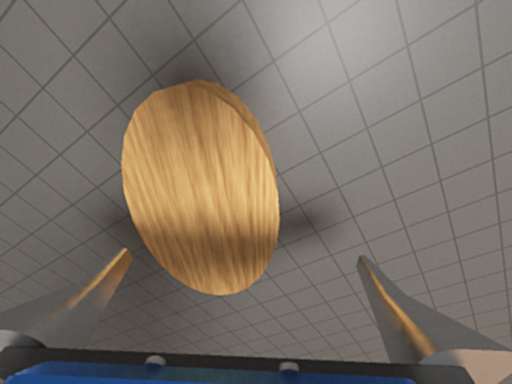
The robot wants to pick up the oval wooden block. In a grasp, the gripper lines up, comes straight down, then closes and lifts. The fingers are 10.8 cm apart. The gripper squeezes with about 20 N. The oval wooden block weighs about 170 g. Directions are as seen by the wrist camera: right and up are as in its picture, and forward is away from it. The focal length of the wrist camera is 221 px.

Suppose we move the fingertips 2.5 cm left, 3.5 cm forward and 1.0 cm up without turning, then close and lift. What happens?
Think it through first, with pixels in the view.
Open fingertips: (122, 222) and (291, 226)
Their height above the table: 2.3 cm
Way in: clear.
The fingers overlap it by 0.5 cm from their tips.
Width at the pads: 8.6 cm
Once gripped, the pads press on it about 5° from head-on.
Weight: about 170 g
Center of mass: (210, 206), 0.8 cm horizontally from the middle of where it's gripped
The pads can hold that.
Answer: It's held firmly, and lifts cleanly.

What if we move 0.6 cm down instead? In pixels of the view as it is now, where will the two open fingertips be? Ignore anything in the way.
(130, 266) and (357, 273)

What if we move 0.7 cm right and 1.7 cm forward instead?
(160, 245) and (356, 250)

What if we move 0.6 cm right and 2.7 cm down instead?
(143, 310) and (370, 319)

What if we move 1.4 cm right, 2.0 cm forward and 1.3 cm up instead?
(175, 220) and (367, 225)

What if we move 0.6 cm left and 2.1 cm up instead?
(118, 211) and (344, 216)
